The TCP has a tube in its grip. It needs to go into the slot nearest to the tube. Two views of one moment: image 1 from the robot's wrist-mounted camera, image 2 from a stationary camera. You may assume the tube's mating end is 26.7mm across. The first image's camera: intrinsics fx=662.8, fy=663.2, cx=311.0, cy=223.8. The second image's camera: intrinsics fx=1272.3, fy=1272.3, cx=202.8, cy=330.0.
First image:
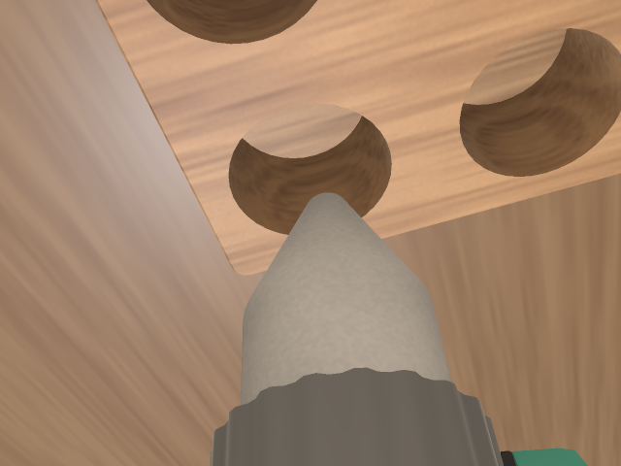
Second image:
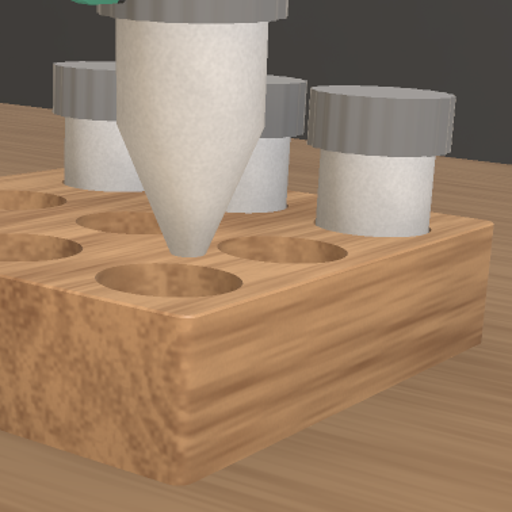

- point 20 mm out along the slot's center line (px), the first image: (325, 256)
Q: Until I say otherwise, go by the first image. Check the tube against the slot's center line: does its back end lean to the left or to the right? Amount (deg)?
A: left, 4°
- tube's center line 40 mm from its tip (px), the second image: (192, 32)
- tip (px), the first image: (326, 207)
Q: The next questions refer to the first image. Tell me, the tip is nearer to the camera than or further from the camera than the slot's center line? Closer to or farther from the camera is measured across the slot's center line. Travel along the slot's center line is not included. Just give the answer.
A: further
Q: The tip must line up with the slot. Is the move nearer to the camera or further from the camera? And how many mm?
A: nearer, 3.1 mm
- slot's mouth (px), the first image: (310, 175)
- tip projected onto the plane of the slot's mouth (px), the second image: (187, 281)
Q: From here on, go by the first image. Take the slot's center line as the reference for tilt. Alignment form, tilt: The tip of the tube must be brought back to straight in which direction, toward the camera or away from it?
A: The tip must be brought back 2° away from the camera.
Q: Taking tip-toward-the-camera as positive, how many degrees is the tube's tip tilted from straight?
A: 2 degrees
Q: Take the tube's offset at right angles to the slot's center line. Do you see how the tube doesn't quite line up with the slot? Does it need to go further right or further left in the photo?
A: It needs to go further left.
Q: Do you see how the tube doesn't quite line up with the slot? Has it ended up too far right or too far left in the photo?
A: It's ended up too far right.
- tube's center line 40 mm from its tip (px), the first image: (349, 424)
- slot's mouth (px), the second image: (169, 279)
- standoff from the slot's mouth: 5.5 mm
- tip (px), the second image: (188, 252)
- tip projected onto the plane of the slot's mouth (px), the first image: (322, 187)
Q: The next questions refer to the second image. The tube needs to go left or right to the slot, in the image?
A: Left
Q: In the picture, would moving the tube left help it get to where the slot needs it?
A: Yes
